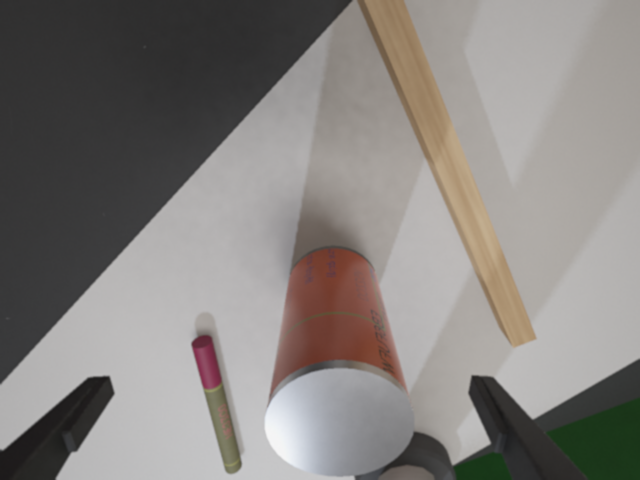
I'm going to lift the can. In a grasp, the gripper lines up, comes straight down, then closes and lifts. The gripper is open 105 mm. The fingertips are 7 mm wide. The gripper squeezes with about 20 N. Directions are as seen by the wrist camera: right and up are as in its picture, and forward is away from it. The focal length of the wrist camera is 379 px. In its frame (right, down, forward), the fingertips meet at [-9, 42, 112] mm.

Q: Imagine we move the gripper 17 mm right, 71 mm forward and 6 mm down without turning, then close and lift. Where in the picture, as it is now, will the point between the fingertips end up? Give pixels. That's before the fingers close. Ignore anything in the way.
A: [336, 340]

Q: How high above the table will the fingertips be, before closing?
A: 95 mm

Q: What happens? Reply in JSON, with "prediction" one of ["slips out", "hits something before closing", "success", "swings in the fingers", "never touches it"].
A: {"prediction": "slips out"}

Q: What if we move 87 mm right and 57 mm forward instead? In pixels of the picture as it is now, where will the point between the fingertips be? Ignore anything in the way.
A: [495, 335]

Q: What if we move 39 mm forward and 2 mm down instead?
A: [298, 352]

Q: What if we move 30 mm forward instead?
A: [296, 353]

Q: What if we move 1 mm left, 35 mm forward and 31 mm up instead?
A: [295, 269]

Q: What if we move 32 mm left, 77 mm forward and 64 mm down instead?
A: [238, 453]

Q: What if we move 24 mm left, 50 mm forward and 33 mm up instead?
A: [243, 261]

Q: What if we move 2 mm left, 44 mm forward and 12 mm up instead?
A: [293, 314]

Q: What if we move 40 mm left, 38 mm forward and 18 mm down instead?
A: [196, 392]
